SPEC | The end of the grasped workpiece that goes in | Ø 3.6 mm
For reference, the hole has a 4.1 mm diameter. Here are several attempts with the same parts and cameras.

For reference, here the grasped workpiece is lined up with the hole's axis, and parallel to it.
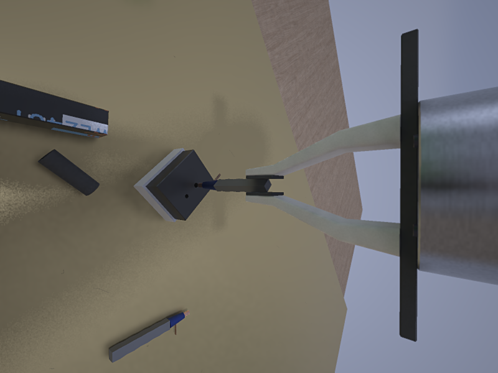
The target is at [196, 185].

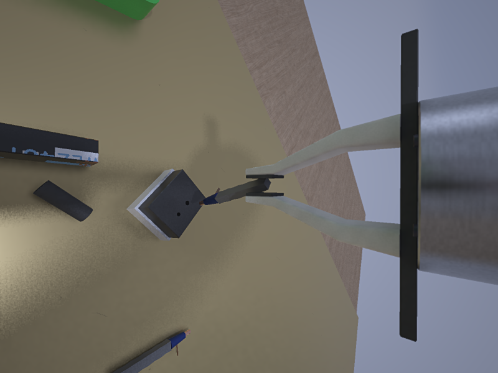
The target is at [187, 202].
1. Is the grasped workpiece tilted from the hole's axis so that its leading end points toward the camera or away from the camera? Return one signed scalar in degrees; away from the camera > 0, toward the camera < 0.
0
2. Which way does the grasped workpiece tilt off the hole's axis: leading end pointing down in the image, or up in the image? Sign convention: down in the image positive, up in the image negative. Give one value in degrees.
8

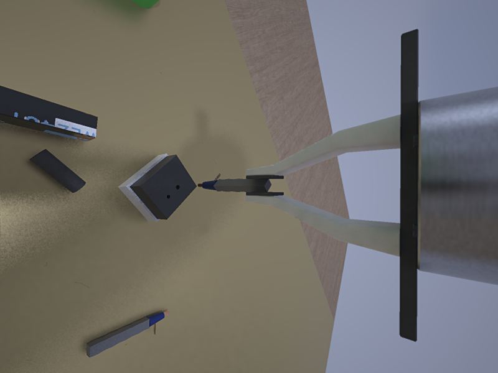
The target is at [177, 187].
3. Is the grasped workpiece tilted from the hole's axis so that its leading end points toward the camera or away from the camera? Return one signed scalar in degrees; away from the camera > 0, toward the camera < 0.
3
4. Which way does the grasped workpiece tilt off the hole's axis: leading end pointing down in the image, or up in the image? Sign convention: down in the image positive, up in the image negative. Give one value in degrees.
-2

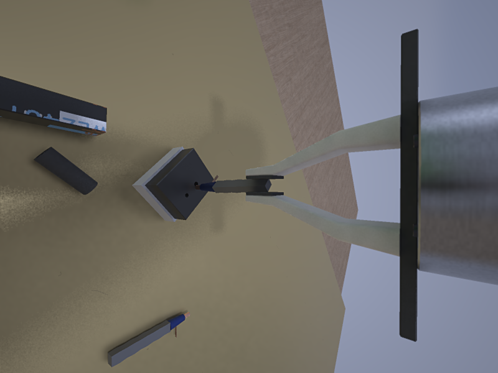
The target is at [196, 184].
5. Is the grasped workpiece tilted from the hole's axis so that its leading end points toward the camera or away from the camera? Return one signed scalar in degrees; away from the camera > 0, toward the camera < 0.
-2
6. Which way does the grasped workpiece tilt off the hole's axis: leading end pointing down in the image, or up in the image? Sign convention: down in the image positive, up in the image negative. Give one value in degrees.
1

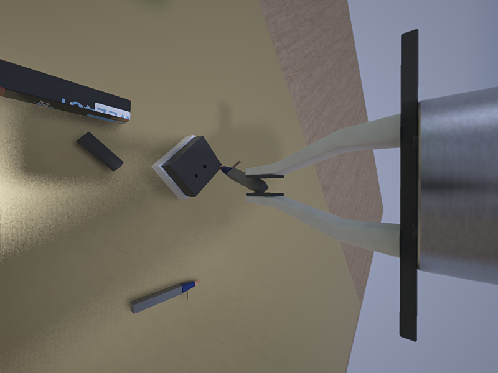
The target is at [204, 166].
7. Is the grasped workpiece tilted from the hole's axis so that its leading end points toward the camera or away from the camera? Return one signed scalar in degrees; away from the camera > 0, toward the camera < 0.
19
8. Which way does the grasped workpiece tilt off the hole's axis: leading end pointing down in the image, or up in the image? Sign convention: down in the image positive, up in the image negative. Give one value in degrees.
-13

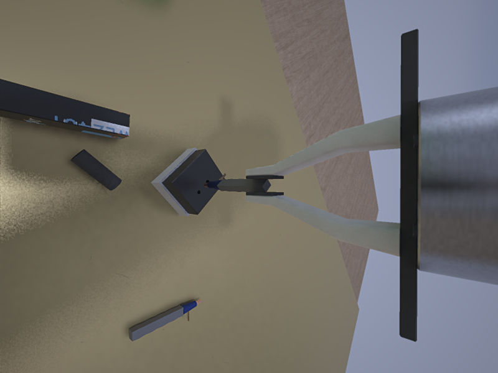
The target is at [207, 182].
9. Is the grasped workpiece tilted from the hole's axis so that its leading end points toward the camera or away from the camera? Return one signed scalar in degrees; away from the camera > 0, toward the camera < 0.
4
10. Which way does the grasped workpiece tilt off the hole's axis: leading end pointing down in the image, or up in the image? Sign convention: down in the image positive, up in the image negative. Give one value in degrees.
0

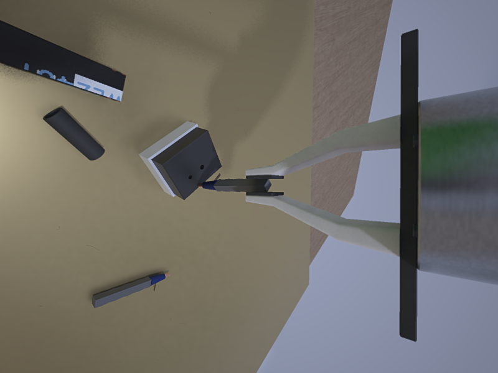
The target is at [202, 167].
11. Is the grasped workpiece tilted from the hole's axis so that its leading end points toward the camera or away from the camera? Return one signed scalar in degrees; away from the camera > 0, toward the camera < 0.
6
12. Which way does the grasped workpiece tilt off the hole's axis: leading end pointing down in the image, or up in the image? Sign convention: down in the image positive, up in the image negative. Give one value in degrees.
18

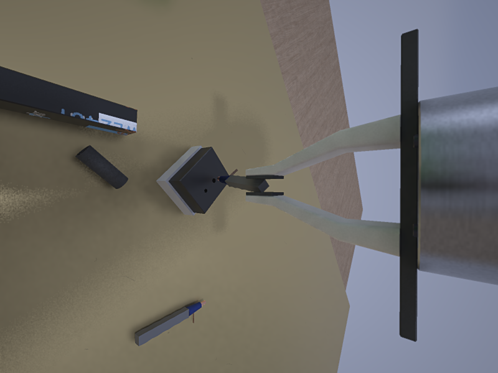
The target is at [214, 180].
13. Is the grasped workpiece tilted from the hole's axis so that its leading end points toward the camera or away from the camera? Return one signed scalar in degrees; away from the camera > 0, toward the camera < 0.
20
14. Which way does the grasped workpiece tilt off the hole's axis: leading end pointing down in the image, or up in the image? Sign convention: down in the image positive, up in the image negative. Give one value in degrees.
-5
